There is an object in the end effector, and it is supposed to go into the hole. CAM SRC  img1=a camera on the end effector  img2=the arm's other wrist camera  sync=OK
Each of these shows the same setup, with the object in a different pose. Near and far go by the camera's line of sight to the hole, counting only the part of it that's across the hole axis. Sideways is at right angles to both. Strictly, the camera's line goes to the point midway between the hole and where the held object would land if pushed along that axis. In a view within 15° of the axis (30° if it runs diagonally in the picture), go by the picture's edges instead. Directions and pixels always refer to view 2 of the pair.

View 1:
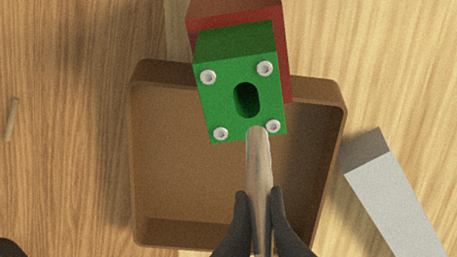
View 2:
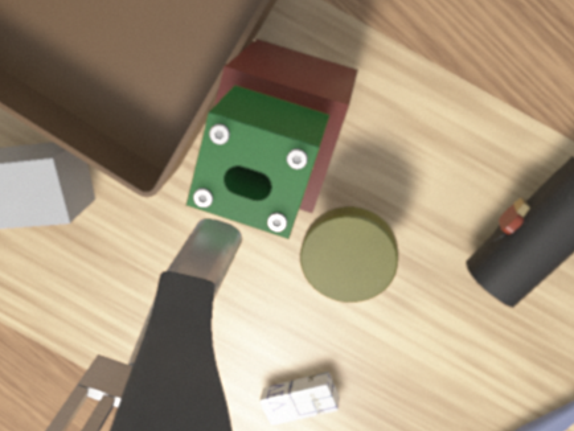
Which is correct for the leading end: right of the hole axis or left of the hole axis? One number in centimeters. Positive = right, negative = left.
0.0

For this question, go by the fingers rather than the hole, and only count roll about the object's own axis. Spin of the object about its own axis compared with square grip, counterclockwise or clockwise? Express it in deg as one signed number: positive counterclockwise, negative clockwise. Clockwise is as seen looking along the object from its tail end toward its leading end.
0

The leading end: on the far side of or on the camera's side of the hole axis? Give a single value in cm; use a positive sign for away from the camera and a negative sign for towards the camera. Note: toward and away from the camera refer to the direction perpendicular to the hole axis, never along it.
0.4

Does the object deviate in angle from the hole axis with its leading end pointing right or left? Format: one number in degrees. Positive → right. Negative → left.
0

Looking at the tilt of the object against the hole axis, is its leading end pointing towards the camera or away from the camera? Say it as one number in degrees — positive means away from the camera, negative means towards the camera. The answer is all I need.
0

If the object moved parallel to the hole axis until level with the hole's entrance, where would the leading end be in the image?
(242, 192)

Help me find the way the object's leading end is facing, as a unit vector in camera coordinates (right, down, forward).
[0.20, -0.40, 0.89]

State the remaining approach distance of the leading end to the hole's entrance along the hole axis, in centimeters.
3.0 cm

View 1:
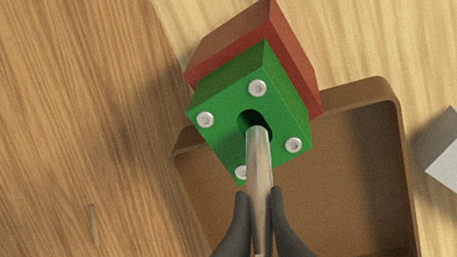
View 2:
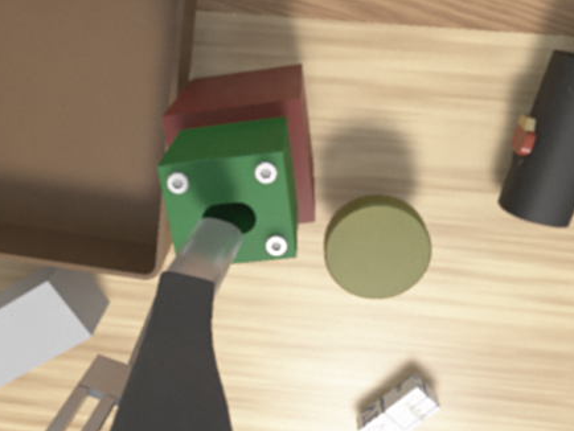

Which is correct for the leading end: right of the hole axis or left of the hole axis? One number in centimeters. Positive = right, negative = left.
-0.1

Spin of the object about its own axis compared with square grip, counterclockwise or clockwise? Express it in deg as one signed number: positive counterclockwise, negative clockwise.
0

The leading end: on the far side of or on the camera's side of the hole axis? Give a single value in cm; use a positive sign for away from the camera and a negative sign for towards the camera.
0.1

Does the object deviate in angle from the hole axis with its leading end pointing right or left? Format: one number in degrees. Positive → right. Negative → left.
6

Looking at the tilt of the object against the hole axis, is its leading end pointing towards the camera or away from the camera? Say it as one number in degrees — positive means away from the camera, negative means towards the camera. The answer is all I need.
-2

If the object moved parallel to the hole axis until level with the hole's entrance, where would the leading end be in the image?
(223, 221)

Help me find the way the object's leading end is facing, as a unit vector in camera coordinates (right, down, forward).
[0.20, -0.40, 0.89]

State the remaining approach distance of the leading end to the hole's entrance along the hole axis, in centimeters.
0.5 cm

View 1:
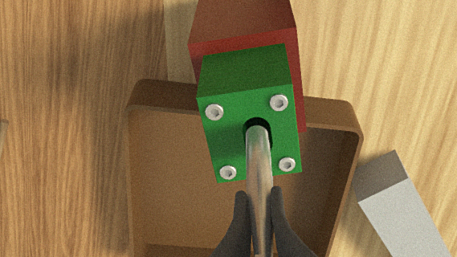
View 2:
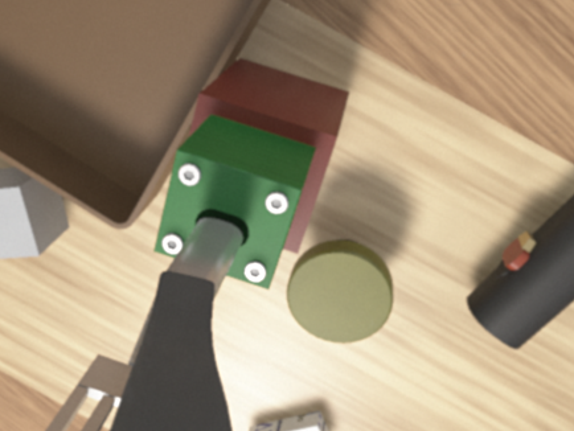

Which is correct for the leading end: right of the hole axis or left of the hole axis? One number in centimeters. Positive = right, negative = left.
0.0

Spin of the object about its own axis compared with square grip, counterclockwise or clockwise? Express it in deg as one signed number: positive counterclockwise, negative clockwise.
0

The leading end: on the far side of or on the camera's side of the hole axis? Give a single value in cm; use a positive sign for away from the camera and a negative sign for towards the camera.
0.0

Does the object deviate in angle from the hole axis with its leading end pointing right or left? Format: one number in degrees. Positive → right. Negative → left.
0

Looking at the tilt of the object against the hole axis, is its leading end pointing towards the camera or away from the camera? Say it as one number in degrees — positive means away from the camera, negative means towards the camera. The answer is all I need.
0

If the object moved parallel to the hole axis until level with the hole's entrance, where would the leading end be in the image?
(222, 228)

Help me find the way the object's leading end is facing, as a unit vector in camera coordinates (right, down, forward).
[0.20, -0.40, 0.89]

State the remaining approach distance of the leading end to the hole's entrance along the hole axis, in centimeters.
0.0 cm

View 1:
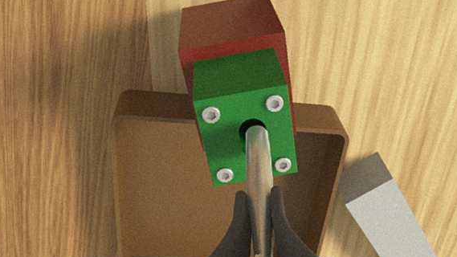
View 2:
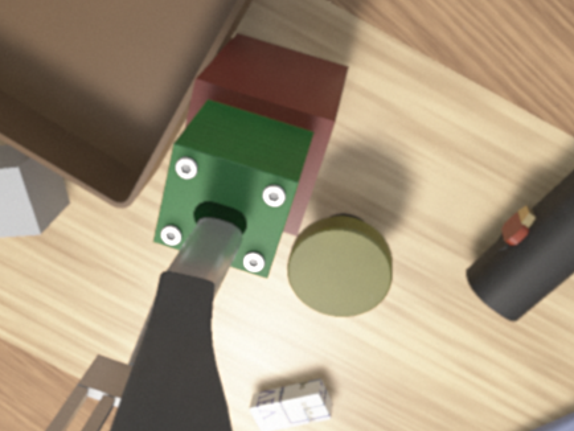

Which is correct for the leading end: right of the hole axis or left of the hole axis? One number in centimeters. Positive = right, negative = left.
0.2

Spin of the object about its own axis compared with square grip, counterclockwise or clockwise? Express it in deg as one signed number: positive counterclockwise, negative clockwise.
0

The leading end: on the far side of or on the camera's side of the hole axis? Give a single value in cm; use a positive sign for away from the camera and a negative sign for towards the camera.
0.1

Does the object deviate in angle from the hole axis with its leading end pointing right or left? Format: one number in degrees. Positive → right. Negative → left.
2

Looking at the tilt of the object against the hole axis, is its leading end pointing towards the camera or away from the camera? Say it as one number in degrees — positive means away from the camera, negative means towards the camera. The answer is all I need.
4

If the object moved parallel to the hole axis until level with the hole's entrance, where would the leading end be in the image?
(223, 225)

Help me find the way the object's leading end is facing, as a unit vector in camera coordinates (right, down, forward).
[0.20, -0.40, 0.89]

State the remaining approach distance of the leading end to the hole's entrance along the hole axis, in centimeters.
0.2 cm

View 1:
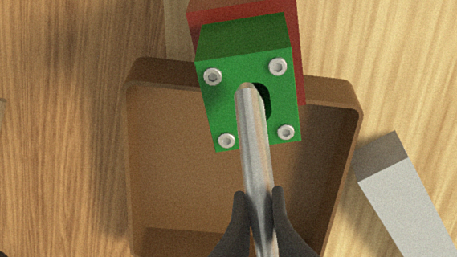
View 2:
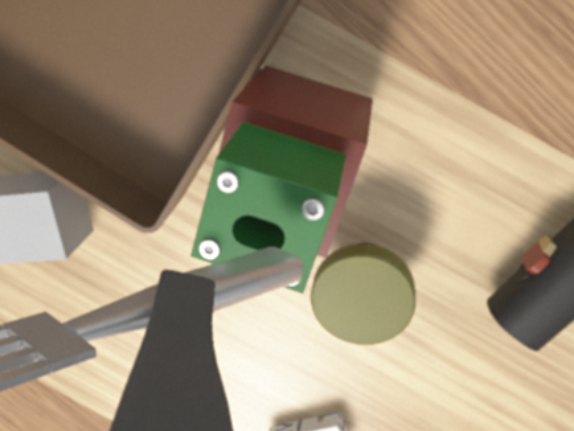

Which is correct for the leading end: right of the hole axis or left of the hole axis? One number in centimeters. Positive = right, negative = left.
1.2

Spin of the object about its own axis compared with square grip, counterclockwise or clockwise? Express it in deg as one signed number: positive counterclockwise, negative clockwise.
10

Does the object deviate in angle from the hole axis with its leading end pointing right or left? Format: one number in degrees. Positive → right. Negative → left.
33

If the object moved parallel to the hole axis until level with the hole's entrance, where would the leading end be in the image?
(297, 242)

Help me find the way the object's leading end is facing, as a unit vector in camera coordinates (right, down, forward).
[0.69, -0.17, 0.71]

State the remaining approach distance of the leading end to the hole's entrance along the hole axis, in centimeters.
1.3 cm

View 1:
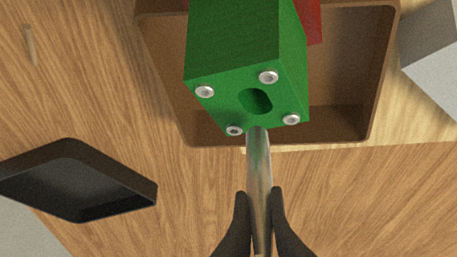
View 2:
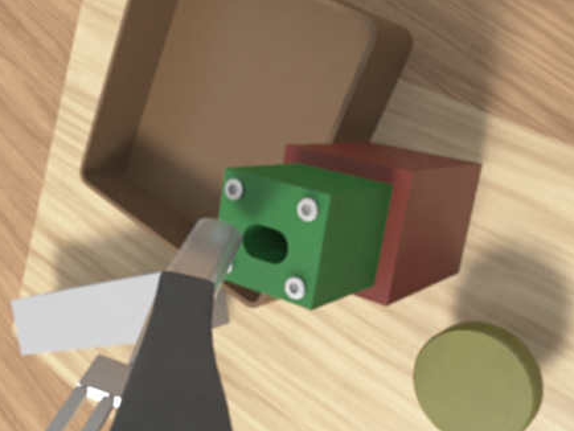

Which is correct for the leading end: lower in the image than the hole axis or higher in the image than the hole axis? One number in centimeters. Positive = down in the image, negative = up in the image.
-0.7

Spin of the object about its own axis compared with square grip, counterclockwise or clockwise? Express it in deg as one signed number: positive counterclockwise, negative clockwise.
0

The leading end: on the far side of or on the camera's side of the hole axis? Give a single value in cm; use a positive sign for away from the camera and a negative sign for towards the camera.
0.8

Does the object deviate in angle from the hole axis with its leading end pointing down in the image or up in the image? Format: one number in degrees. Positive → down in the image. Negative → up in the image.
-21

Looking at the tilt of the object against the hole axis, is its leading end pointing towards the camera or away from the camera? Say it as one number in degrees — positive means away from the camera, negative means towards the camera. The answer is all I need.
20

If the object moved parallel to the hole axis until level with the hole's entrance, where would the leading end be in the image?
(238, 225)

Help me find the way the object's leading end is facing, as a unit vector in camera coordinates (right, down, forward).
[0.20, -0.40, 0.89]

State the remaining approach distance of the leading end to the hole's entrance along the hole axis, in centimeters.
0.8 cm
